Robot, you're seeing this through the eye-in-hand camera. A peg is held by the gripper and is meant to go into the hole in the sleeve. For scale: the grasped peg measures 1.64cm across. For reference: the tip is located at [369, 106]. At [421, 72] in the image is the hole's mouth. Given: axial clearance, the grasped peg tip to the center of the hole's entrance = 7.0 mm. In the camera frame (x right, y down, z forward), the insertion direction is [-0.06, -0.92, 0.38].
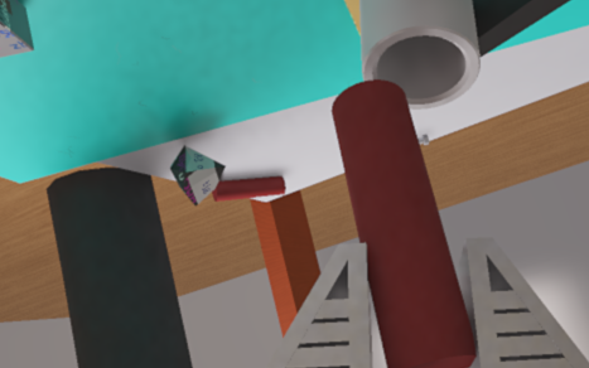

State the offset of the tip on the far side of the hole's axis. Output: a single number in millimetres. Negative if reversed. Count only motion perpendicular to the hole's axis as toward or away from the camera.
1
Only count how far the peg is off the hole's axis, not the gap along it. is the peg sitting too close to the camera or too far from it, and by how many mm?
too far from the camera, 1 mm
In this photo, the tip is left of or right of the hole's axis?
Left
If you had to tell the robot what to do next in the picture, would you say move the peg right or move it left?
I'd say move it right.
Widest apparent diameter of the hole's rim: 90 px
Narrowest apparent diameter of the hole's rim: 62 px
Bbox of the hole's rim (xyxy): [376, 39, 466, 102]
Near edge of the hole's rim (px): [421, 39]
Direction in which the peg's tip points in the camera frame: [-0.23, -0.90, 0.37]
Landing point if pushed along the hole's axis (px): [368, 80]
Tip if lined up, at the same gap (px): [423, 98]
